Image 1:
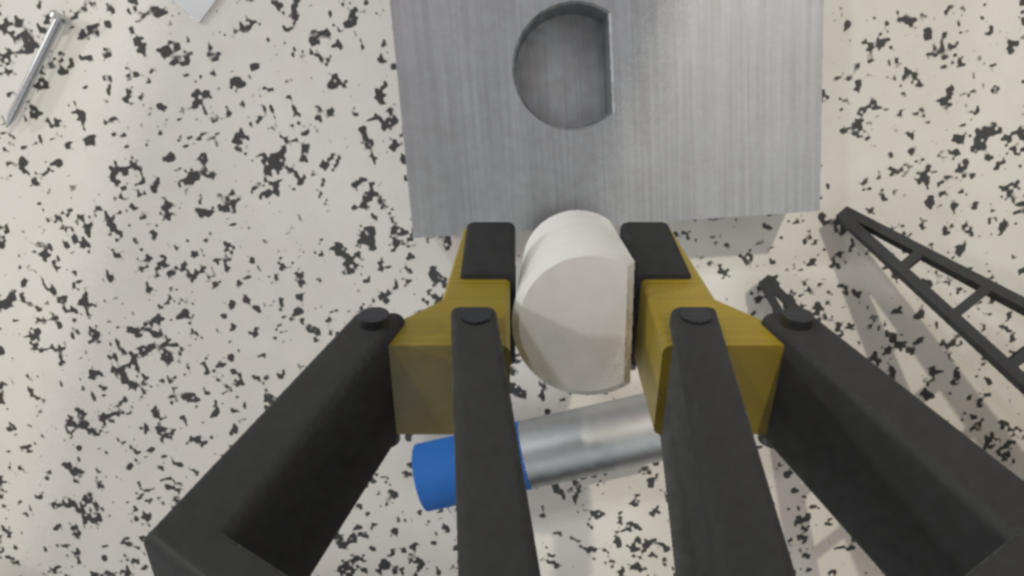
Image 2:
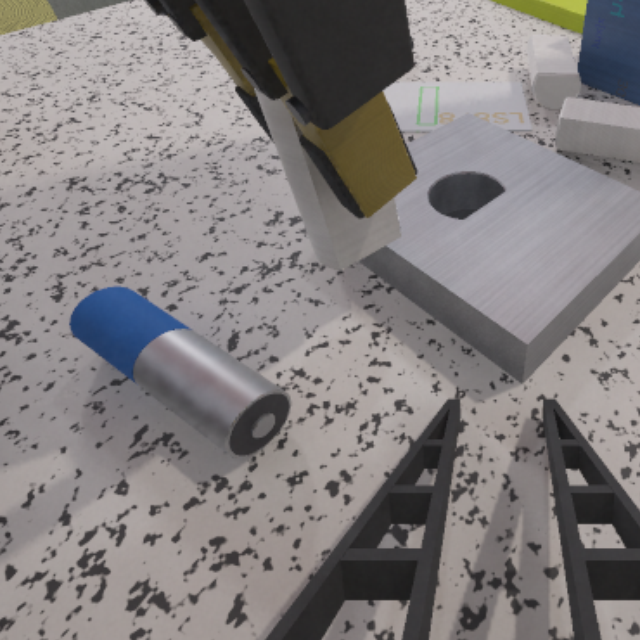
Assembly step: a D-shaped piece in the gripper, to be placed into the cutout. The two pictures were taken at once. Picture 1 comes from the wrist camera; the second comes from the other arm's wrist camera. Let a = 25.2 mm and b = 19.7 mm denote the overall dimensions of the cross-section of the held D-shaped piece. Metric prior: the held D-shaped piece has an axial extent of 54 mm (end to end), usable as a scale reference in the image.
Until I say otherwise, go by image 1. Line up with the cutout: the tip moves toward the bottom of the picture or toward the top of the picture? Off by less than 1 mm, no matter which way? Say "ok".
Up
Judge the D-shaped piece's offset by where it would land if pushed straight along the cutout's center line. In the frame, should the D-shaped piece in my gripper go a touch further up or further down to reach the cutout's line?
up
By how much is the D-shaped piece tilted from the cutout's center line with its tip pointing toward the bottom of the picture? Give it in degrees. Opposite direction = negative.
0
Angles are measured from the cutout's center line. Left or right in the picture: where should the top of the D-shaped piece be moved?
Right
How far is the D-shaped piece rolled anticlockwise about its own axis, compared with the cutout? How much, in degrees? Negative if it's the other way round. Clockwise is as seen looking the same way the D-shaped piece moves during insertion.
-4
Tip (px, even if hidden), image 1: [576, 263]
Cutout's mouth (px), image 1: [574, 66]
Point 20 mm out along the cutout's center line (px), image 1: [580, 59]
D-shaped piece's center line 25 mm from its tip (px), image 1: [581, 286]
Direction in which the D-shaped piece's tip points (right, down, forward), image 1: [0.05, -0.22, 0.98]
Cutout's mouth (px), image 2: [467, 194]
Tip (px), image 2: [359, 244]
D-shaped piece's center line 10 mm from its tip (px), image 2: [351, 217]
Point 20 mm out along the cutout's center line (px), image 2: [466, 143]
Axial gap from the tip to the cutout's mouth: 0.005 m
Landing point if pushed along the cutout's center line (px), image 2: [362, 255]
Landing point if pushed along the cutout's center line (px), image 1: [575, 259]
